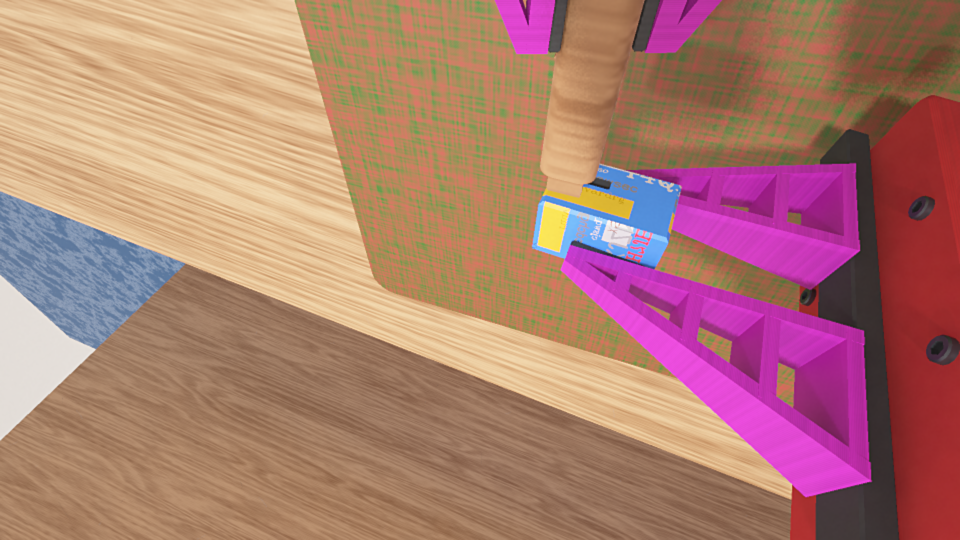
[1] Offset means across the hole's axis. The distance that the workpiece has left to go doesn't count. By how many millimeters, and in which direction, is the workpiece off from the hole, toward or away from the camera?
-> 12.6 mm toward the camera

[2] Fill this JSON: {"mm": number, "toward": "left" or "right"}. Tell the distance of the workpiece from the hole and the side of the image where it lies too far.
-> {"mm": 5.4, "toward": "left"}
